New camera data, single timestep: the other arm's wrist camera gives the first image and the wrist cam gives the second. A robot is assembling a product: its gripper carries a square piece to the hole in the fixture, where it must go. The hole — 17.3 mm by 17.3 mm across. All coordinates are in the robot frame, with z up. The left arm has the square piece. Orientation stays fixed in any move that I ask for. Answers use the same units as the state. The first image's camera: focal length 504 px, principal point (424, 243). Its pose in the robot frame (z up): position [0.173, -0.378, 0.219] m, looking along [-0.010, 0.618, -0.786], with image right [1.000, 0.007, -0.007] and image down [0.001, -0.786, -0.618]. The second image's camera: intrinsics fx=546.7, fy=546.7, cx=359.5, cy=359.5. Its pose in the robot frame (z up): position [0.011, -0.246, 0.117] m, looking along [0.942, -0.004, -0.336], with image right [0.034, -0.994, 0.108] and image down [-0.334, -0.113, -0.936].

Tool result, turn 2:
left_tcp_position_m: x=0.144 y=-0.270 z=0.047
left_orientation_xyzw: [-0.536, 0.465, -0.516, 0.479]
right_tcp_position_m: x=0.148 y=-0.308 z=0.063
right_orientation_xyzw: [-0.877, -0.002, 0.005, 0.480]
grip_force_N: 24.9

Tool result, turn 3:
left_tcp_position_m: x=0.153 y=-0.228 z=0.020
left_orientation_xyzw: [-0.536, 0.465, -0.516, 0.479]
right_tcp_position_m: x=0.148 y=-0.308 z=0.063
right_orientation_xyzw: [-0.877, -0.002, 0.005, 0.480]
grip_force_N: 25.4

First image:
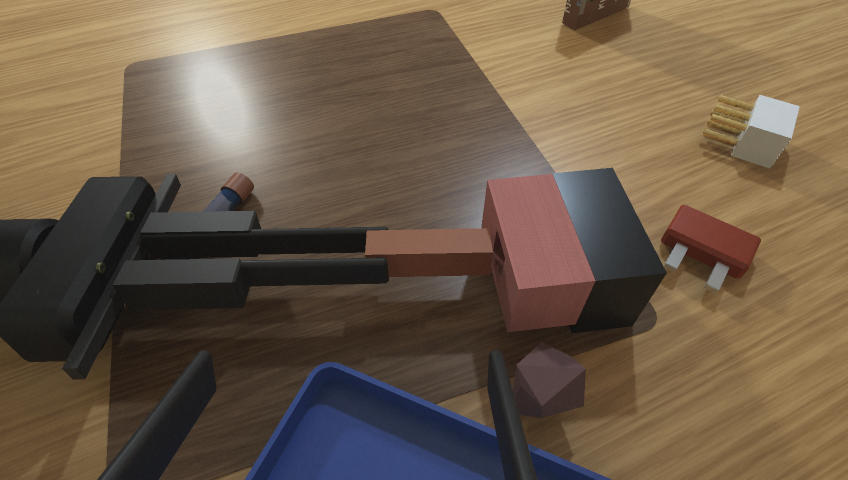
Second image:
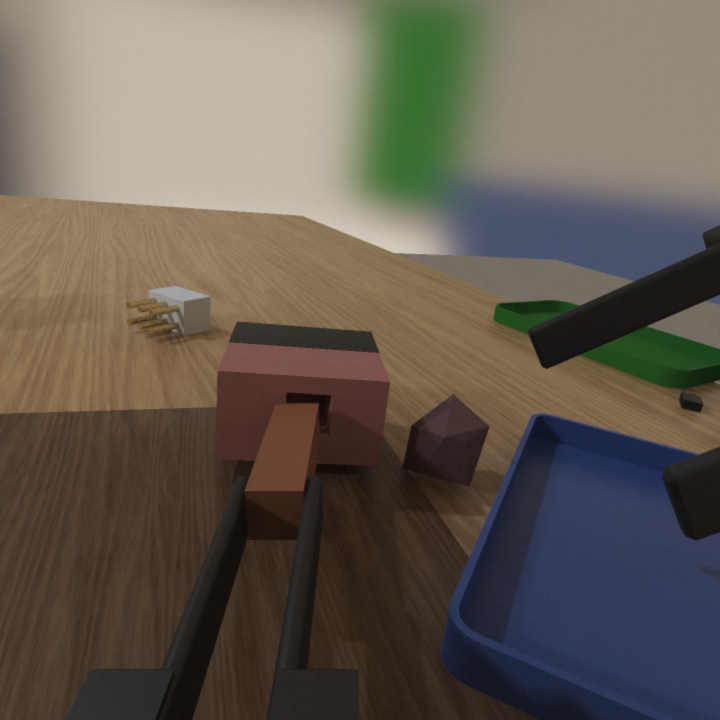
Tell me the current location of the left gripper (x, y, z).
x=0.153 y=-0.228 z=0.020
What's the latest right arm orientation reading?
[-0.877, -0.002, 0.005, 0.480]
